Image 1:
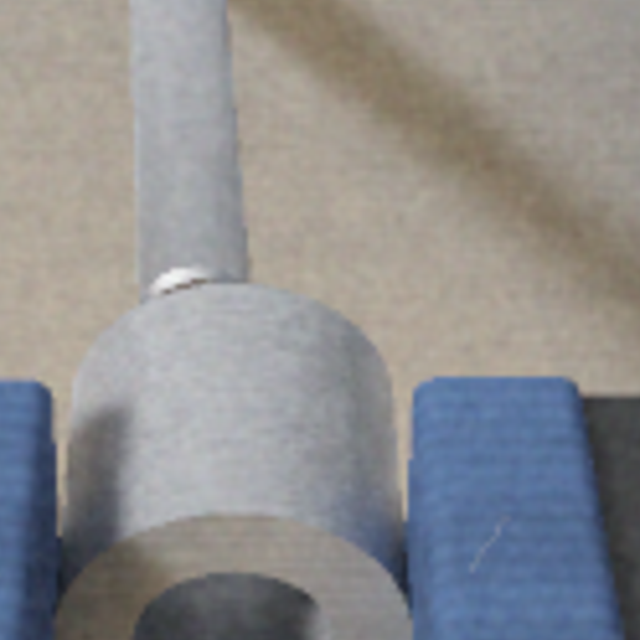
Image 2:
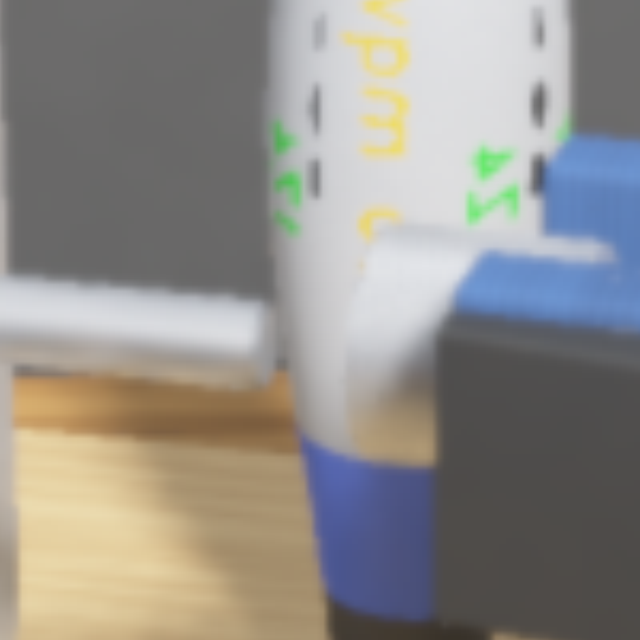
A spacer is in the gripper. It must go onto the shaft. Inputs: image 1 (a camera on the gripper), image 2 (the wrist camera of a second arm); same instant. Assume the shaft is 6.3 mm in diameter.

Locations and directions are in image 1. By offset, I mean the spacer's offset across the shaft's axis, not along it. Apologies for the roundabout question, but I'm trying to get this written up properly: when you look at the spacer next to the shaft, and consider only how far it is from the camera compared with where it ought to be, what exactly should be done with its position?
Move it farther from the camera
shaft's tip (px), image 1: [196, 317]
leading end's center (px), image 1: [232, 402]
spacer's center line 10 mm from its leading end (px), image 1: [233, 554]
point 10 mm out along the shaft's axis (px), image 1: [204, 454]
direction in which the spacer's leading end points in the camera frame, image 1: [-0.01, -0.48, 0.88]
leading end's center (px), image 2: [378, 337]
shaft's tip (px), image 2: [268, 347]
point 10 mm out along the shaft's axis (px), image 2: [408, 363]
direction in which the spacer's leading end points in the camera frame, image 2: [-0.94, -0.10, 0.33]
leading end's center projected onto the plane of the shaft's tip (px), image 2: [274, 326]
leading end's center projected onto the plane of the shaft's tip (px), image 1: [225, 302]
